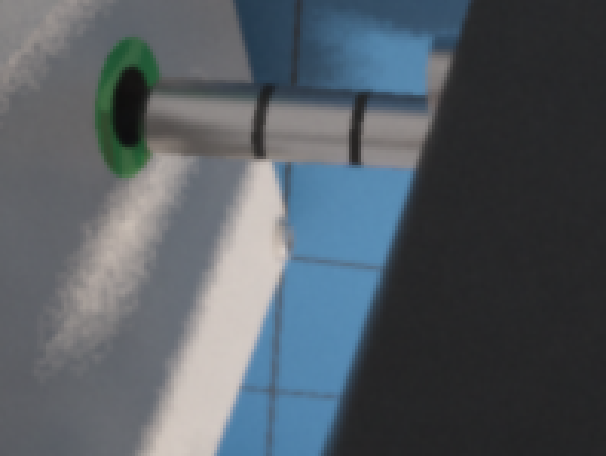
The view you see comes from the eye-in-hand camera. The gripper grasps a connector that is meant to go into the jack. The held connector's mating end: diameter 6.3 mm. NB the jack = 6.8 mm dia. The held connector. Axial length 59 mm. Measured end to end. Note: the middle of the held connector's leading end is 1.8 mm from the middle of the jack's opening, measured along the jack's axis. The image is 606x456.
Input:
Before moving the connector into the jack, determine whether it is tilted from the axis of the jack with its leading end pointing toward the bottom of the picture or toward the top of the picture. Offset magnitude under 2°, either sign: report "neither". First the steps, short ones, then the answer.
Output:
Leading end at (148, 113)
20 mm back along its center line: (399, 131)
If it were straight, that would be at (397, 109)
The difference has a component of 22.2 px toward the bottom of the picture
At about 12.05 px/mm, that's 22.2 / 12.05 = 1.8 mm
Its back end leans asin(1.8 / 20) = 5° that way, so its leading end points toward the top of the picture
=> up
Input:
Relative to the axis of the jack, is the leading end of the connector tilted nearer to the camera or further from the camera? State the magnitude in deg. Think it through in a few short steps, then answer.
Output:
Leading end at (148, 113)
20 mm back along its center line: (399, 131)
If it were straight, that would be at (397, 109)
The difference has a component of 3.8 px further from the camera
At about 2.57 px/mm, that's 3.8 / 2.57 = 1.5 mm
Its back end leans asin(1.5 / 20) = 4° that way, so its leading end points nearer to the camera
=> nearer, 4°
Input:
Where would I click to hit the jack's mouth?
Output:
(130, 106)
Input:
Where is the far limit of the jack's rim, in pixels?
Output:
(149, 106)
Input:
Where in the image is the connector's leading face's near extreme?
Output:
(137, 114)
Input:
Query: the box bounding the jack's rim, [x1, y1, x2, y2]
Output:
[110, 65, 149, 148]
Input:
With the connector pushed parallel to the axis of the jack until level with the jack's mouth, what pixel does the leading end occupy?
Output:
(125, 114)
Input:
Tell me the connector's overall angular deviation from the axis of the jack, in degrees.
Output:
7°
